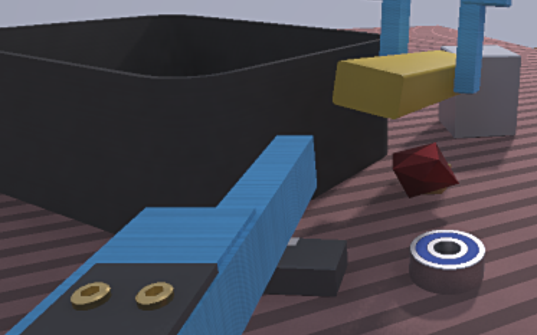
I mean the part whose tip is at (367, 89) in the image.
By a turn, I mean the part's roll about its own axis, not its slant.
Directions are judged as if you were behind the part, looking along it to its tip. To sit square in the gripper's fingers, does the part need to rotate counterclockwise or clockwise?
Clockwise
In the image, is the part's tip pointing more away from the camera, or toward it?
Toward
